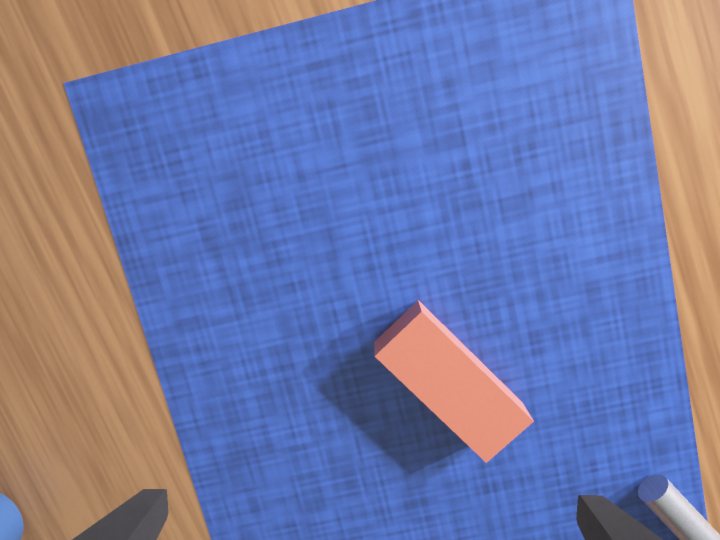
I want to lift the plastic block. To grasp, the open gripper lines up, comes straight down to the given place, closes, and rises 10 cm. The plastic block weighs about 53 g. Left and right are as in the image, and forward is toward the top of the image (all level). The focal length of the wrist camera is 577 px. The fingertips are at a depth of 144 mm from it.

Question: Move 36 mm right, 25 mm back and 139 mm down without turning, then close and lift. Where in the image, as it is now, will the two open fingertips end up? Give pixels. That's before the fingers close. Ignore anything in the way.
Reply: (341, 383) and (549, 386)

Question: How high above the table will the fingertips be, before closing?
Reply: 26 mm

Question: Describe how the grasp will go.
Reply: The fingers miss it, and close on air.
